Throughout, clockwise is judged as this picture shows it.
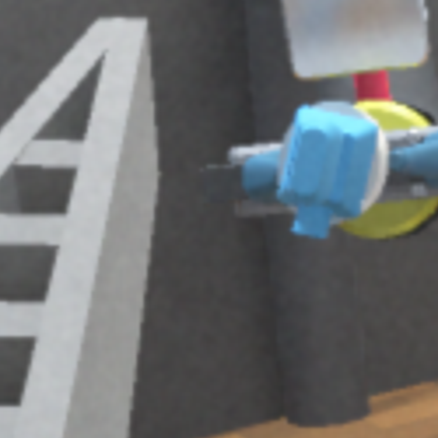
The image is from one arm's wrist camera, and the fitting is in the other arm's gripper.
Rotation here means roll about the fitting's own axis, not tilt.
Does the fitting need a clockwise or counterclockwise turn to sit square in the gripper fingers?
counterclockwise
